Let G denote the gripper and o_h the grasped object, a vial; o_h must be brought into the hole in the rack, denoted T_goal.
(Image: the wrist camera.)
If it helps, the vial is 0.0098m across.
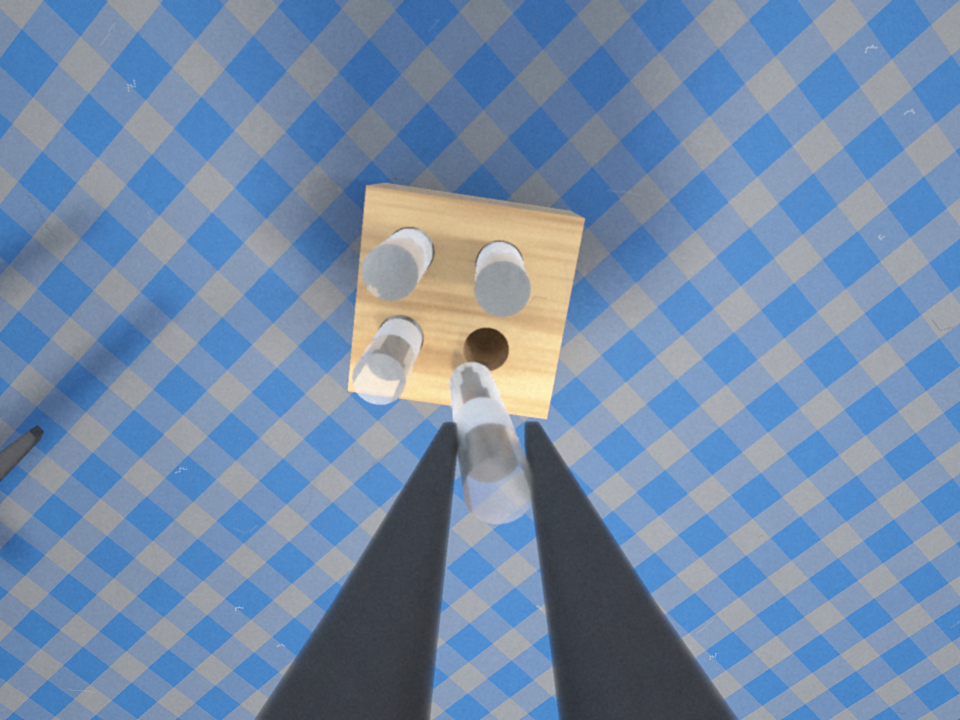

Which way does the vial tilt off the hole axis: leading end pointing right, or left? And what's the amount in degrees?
5° left
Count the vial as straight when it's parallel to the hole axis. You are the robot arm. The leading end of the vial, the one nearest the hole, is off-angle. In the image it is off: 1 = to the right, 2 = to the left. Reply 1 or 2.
2
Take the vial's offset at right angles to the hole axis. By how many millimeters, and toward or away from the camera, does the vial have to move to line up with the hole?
5 mm toward the camera.
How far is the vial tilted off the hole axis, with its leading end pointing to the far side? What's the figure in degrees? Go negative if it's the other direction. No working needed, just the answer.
4
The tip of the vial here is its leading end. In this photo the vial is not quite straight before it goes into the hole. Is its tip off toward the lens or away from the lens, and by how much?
Away from the lens, 4°
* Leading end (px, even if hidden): (471, 383)
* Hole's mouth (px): (486, 349)
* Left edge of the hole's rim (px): (463, 348)
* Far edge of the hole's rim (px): (485, 371)
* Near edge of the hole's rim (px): (487, 327)
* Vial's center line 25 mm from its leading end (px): (481, 421)
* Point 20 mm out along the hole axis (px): (486, 377)
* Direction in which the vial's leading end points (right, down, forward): [-0.09, -0.23, 0.97]
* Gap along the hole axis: 8 mm
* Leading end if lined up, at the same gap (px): (486, 360)
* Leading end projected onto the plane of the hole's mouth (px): (472, 371)
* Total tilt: 7°
